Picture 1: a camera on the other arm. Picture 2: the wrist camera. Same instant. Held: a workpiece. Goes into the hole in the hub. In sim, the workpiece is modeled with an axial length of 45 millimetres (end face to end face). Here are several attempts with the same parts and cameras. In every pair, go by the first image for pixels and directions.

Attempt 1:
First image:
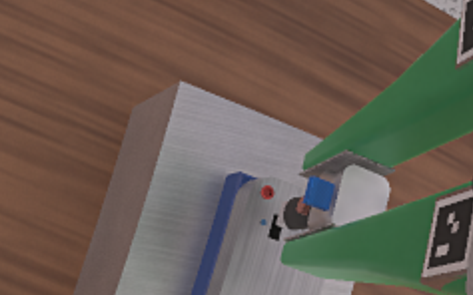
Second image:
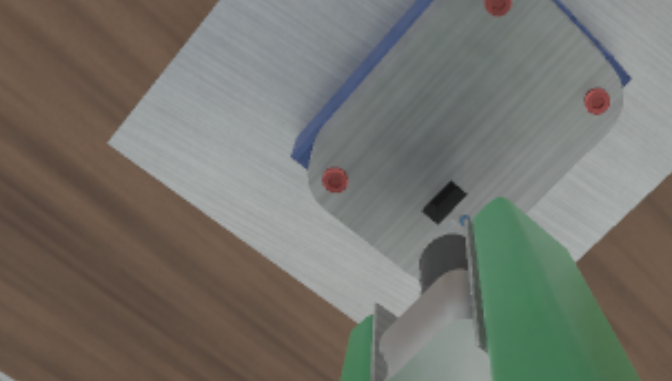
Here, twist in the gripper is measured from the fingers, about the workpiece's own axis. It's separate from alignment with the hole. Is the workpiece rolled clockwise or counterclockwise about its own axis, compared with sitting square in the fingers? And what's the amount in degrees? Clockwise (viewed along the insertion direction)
1° counterclockwise

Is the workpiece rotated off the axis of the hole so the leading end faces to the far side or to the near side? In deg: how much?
0°

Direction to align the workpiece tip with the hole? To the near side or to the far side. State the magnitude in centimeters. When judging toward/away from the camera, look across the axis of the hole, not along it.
0.09 cm to the far side

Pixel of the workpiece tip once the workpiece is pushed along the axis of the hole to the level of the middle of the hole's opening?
(272, 216)

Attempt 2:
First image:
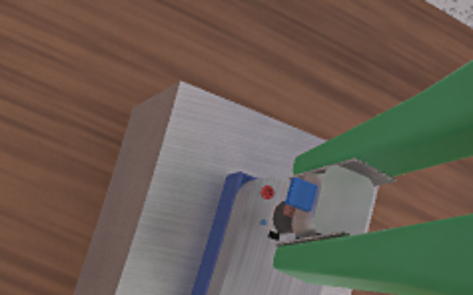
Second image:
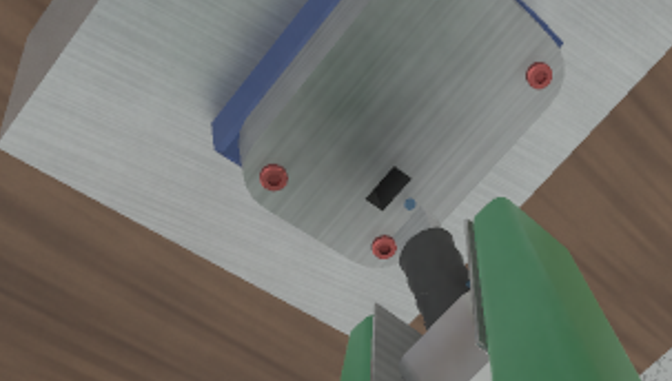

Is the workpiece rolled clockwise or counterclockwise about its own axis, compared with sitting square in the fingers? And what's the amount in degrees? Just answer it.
0°

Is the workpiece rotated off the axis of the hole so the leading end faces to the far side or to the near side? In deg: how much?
3° to the far side

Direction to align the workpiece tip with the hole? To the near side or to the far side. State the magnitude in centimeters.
0.38 cm to the far side

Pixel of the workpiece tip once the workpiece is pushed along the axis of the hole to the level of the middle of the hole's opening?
(264, 220)

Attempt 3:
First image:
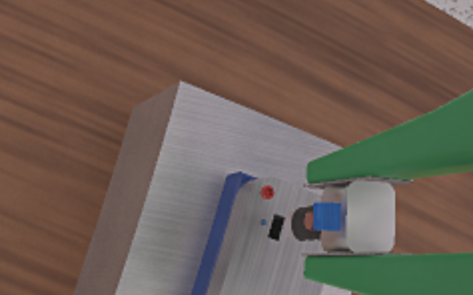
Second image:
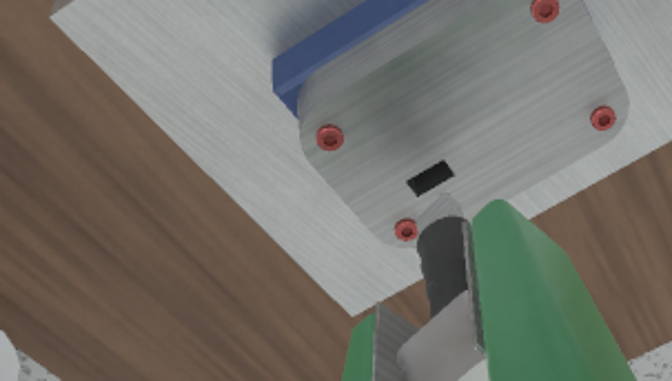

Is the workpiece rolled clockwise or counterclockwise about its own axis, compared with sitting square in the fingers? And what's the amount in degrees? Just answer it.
0°

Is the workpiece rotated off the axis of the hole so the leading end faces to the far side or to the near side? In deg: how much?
0°

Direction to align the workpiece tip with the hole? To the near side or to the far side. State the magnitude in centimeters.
0.01 cm to the near side

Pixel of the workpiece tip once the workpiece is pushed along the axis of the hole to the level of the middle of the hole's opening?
(276, 226)

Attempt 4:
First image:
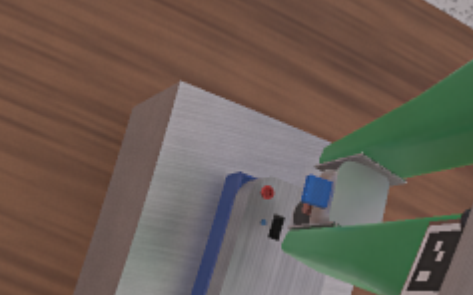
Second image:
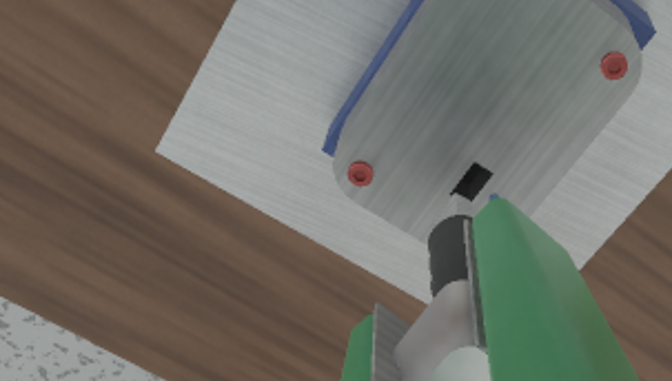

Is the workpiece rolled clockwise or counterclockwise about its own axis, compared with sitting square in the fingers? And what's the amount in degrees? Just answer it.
10° counterclockwise

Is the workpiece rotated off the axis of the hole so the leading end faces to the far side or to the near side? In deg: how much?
6° to the far side

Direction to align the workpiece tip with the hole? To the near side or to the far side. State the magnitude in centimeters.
0.28 cm to the near side

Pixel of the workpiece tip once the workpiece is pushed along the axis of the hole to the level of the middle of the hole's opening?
(283, 221)
